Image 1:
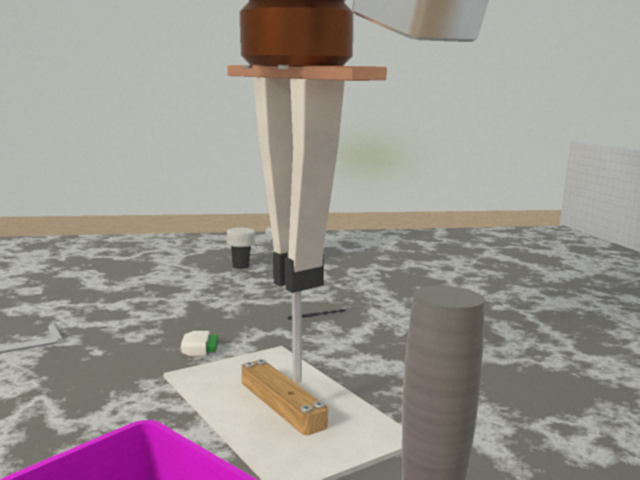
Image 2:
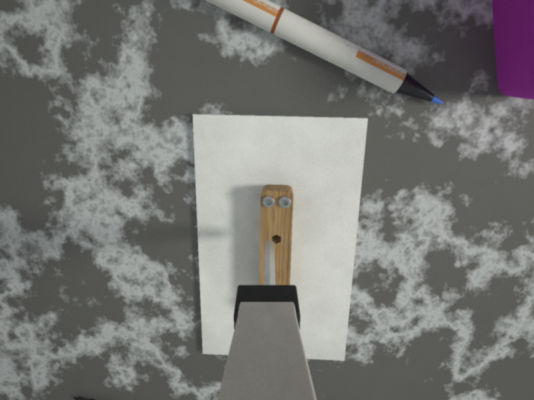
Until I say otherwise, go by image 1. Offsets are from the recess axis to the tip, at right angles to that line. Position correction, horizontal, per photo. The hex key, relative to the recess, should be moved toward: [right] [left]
Left
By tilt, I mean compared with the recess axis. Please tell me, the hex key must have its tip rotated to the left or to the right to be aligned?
To the left.
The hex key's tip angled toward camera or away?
away
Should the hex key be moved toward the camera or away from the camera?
toward the camera
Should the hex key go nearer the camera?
Yes
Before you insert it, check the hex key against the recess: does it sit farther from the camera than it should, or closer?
Farther
